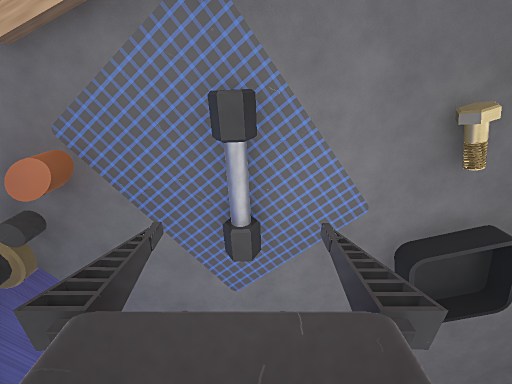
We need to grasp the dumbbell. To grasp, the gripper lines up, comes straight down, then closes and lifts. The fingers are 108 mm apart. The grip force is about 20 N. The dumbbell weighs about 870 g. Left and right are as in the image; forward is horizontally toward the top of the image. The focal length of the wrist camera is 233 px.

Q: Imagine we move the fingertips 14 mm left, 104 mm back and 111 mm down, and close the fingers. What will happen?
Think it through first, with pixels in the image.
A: Open fingertips: (195, 248) and (278, 249)
Their height above the table: 17 mm
Way in: clear.
The fingers overlap it by 23 mm from their tips.
Width at the pads: 45 mm
Once gripped, the pads press on it head-on.
Weight: about 870 g
Center of mass: (238, 183), 95 mm horizontally from the middle of where it's gripped
That's more twist than the pads can resist.
Answer: It swings in the fingers, since they grip too far from its center of mass.

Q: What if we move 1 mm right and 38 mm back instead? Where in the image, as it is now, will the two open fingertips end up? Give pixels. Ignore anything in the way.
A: (173, 271) and (316, 271)

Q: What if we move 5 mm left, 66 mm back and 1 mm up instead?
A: (170, 299) and (305, 299)

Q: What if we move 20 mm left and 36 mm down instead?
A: (153, 203) and (284, 204)

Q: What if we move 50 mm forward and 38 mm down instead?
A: (169, 142) and (314, 144)

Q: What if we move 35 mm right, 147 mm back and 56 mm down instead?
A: (231, 308) and (323, 308)

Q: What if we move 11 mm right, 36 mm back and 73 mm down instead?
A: (204, 218) and (308, 219)

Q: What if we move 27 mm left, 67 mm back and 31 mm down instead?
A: (156, 271) and (274, 272)

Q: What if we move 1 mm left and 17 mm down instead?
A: (170, 215) and (313, 216)
